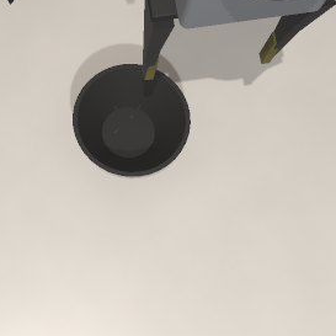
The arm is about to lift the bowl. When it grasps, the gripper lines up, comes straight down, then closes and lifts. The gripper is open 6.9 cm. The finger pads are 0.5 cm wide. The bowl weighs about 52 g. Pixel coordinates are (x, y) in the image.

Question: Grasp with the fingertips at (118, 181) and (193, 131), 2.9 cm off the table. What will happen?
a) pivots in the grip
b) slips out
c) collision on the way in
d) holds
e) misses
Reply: b
